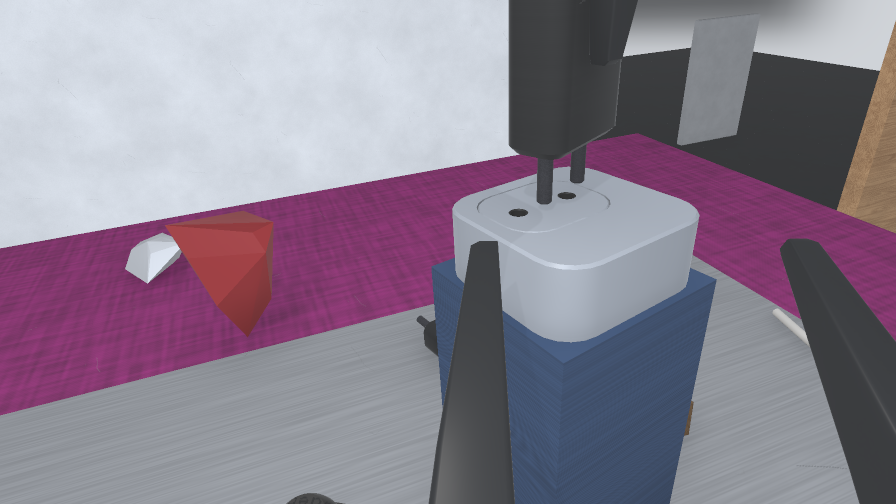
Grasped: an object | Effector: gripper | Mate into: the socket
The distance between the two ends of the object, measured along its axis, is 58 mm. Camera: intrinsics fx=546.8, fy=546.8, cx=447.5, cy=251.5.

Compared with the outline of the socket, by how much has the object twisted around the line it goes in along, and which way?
Anticlockwise, 16°.

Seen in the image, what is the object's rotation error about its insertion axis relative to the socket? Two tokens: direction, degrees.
anticlockwise 16

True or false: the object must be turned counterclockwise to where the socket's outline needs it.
False

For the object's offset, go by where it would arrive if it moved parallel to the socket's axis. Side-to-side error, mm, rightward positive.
5 mm

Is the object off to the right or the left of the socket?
It's off to the right.

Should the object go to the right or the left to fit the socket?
It should go to the left.

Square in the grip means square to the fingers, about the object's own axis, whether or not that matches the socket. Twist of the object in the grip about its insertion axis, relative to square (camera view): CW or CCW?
CCW

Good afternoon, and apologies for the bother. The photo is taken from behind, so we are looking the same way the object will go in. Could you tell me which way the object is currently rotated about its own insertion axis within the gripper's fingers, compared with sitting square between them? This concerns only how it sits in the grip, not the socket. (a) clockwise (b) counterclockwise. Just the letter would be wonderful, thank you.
b

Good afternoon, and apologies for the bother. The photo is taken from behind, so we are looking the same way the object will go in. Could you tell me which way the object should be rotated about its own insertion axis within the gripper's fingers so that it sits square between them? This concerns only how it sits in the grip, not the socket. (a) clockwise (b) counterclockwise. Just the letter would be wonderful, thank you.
a

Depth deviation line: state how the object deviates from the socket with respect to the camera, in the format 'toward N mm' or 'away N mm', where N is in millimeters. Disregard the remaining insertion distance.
away 4 mm

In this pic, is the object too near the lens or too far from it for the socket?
Too far
